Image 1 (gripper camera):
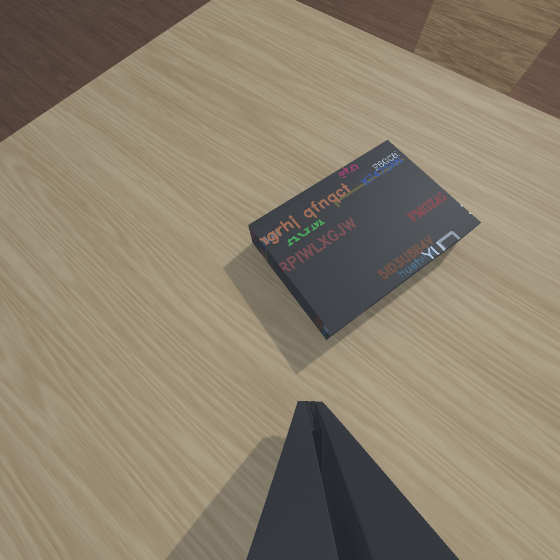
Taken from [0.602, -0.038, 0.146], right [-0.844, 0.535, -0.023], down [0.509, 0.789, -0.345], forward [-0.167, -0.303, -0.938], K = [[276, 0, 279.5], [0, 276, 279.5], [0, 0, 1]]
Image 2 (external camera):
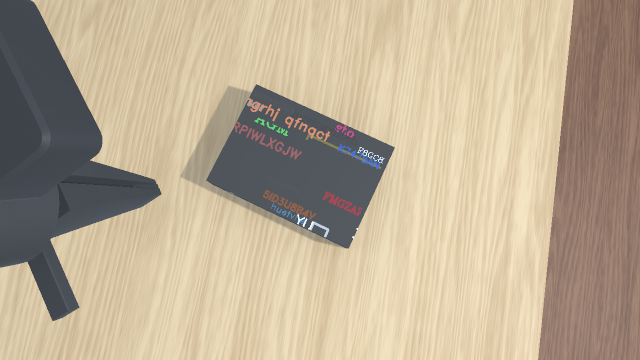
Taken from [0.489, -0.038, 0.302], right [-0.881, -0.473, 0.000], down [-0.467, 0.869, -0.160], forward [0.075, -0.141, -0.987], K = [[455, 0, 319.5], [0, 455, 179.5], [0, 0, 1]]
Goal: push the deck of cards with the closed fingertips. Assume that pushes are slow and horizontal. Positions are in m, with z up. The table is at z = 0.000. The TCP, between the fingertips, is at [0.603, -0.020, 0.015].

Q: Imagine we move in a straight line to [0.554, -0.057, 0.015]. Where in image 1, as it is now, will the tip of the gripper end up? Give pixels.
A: [348, 291]

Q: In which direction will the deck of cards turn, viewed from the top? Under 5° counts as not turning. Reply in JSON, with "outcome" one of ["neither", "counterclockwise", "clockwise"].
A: {"outcome": "neither"}
